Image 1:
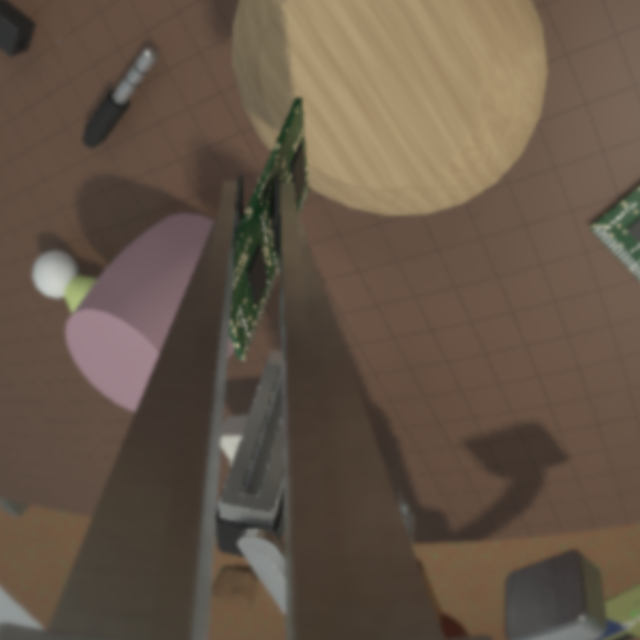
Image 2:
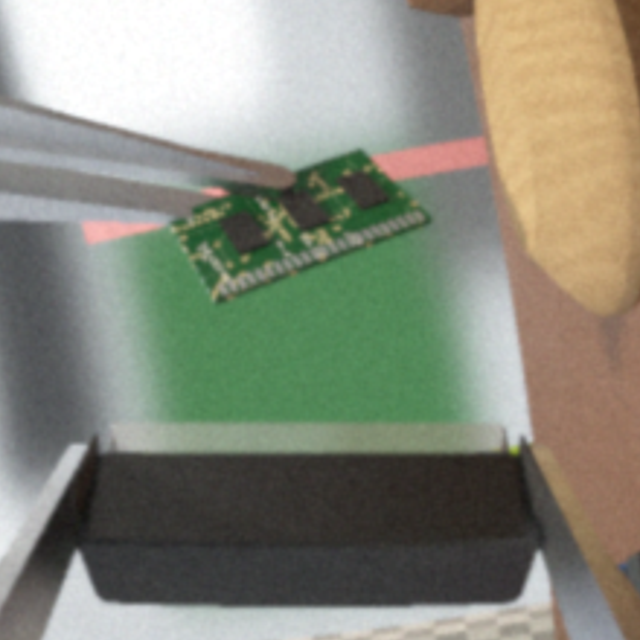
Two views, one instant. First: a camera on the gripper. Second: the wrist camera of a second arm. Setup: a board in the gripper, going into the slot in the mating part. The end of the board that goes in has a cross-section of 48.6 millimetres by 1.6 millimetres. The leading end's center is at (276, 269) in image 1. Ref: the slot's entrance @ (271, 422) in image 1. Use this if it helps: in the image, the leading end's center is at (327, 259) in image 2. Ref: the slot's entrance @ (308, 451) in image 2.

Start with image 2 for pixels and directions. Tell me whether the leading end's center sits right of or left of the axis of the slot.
right
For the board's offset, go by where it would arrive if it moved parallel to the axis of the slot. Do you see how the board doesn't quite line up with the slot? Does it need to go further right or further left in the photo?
It needs to go further left.
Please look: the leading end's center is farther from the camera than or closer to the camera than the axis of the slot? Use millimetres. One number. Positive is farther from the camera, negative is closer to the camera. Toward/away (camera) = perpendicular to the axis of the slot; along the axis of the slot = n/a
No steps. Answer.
0.2
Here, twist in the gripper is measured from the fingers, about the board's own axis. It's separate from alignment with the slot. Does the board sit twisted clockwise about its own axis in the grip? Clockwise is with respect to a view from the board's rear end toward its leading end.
yes
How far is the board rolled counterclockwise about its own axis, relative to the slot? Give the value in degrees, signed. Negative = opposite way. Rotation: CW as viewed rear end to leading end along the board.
-7
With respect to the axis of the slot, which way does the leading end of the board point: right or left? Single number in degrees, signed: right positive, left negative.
24
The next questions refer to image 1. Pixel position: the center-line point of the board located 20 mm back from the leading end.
(268, 220)
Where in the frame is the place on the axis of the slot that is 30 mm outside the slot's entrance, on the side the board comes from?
(272, 344)
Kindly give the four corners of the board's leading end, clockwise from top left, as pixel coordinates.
(302, 191), (308, 193), (245, 359), (238, 357)
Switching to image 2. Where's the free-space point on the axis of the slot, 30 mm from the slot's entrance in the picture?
(310, 327)
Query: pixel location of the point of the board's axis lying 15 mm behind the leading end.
(298, 222)
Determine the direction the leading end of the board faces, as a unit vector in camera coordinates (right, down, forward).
[0.41, 0.63, -0.66]
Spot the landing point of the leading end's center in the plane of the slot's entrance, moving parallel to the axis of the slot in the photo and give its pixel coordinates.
(330, 452)
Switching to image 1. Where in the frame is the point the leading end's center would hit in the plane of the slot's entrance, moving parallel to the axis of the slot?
(273, 413)
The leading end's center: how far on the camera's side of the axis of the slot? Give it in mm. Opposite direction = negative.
-3.4
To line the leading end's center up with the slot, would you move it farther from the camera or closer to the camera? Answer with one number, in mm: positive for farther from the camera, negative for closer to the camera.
-3.4
